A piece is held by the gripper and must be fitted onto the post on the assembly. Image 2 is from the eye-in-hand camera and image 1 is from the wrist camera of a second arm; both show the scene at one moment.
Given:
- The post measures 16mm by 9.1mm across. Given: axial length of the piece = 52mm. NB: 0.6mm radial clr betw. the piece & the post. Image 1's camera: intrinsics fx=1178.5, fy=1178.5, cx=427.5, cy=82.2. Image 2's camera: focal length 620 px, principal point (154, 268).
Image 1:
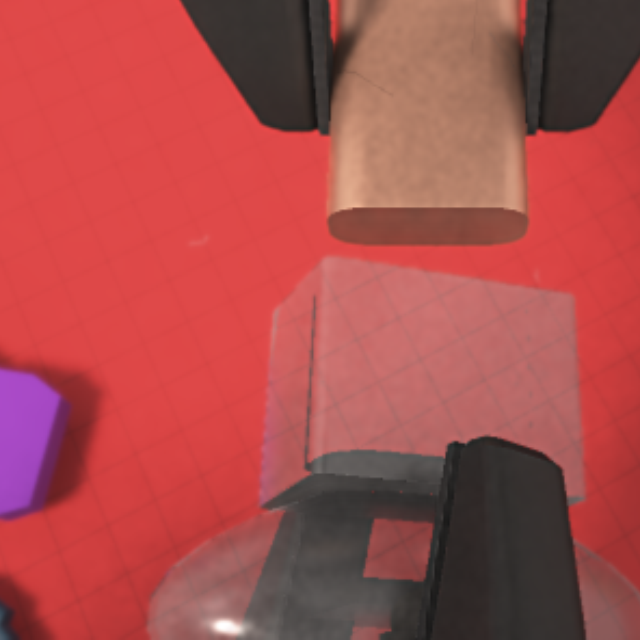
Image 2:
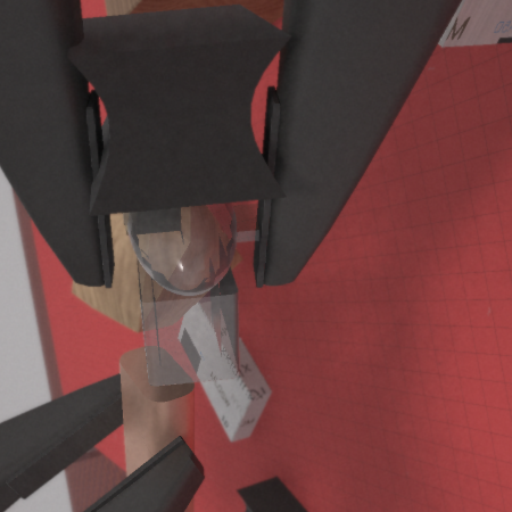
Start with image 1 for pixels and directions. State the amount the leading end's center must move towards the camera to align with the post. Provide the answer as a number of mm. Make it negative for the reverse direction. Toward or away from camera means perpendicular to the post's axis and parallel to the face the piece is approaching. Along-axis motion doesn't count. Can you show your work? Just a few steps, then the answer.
Image 1: leading end at (421, 301), post at (428, 227)
Image 2: leading end at (187, 343), post at (155, 372)
Let g be the gap along the axis, d the offset away from image 1's camera, and s the offset to the right in image 1
s ≈ -0.5 mm
In image 1 it looks 6.1 mm out along the axis: 0.94 g + 0.34 d = 6.1
In image 2 it looks 5.7 mm across the axis (right is positive): 0.91 d - 0.42 s = 5.7
Solving: g = 4.3 mm, d = 6.0 mm
Answer: 6.0

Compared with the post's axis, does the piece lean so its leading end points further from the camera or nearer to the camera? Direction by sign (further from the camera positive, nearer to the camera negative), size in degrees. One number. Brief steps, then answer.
If it were straight, the piece would be seen about 74° from end-on
It's seen about 70° from end-on
Its back end leans 74 - 70 = 4° nearer to the camera, so its leading end points further from the camera
Answer: 4

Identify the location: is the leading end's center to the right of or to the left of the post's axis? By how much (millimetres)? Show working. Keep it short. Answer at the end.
Leading end at (421, 301), post at (428, 227)
Gap along the axis ≈ 4.3 mm
Pushed straight on, it lands at (421, 251)
Its miss has a component of 6.7 px to the left
Scale that way ≈ 12.21 px/mm
Offset = 6.7 / 12.21 = 0.5 mm
Answer: left, 0.5 mm

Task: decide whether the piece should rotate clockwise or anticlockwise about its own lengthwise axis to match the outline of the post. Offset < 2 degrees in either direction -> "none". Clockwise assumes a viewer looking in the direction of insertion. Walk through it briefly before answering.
Across its leading end, its midline runs from (296, 283) to (537, 318)
Matched to the post, that would run from (290, 301) to (551, 302)
So it's rolled about 23° clockwise
Answer: anticlockwise

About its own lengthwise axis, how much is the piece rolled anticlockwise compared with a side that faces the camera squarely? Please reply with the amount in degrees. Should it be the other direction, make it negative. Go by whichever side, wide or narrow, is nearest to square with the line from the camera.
-22

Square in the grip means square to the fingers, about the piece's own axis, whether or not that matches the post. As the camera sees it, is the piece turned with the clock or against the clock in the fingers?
against
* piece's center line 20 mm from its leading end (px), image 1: (418, 560)
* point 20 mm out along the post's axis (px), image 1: (428, 491)
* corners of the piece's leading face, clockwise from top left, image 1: (325, 251), (579, 291), (499, 343), (270, 311)
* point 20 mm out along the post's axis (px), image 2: (152, 270)
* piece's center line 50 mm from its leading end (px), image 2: (168, 42)
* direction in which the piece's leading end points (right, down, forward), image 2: [0.08, 0.87, 0.49]
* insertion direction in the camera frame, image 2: [0.03, 0.89, 0.46]
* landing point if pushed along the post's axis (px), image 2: (187, 363)
